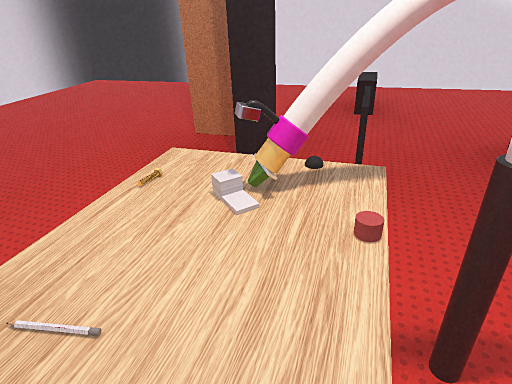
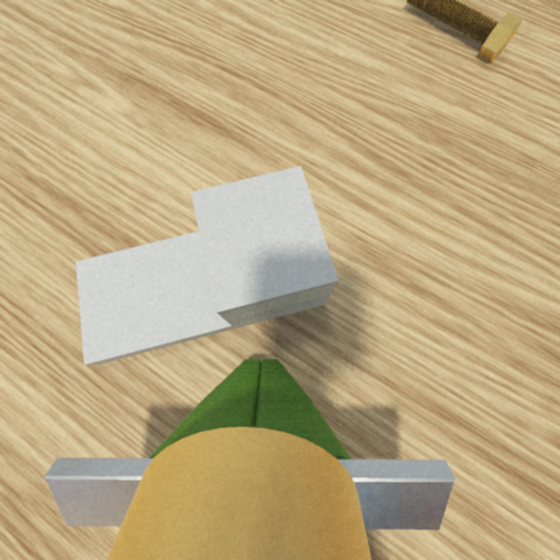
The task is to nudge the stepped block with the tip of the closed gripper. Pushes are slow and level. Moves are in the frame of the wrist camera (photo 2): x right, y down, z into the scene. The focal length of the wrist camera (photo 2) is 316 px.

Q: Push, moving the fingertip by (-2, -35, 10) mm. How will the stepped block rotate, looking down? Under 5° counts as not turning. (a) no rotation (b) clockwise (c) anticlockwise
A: c

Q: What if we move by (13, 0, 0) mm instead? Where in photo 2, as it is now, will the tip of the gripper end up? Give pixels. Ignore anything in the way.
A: (294, 375)

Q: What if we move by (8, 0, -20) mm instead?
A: (281, 392)

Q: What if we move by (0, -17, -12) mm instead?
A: (260, 338)
